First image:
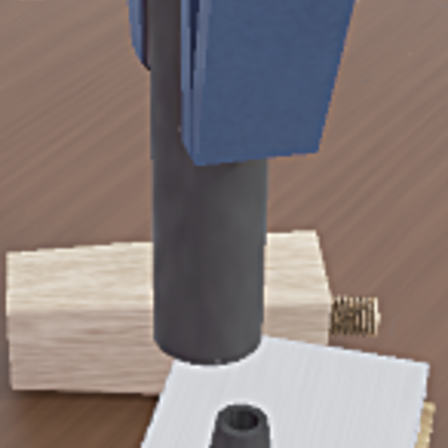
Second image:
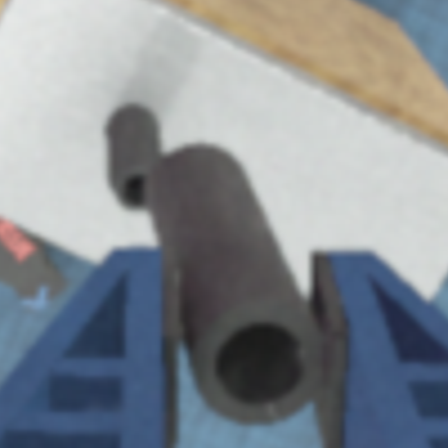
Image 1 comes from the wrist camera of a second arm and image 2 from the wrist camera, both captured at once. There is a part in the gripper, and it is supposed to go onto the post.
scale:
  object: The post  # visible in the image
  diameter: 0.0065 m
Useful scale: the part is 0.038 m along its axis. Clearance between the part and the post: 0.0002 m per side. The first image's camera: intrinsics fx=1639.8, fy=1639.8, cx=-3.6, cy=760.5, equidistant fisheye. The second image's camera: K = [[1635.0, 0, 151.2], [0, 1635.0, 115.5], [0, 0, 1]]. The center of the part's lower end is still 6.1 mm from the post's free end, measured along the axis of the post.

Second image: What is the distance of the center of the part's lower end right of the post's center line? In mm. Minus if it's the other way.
6
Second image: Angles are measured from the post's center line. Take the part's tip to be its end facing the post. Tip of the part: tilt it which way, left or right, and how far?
3.1° to the right
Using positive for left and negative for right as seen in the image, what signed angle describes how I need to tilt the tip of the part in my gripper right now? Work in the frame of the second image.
-3.1°
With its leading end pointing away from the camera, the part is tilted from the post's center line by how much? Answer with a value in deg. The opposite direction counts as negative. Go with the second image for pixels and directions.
-0.7
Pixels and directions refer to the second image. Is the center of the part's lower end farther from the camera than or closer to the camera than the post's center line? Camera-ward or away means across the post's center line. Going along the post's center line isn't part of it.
Closer
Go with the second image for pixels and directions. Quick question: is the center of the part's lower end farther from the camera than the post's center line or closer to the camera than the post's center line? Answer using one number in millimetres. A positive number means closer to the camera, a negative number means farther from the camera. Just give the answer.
1
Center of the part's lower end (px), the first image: (207, 337)
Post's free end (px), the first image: (242, 420)
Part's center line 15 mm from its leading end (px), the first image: (209, 199)
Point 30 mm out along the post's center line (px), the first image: (255, 146)
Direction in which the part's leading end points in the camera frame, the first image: [0.06, 0.67, 0.74]
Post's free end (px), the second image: (138, 190)
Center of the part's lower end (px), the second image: (197, 191)
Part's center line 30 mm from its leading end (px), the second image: (243, 319)
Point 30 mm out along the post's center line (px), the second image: (150, 310)
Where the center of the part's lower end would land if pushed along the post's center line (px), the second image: (193, 171)
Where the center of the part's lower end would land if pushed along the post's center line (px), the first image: (205, 388)
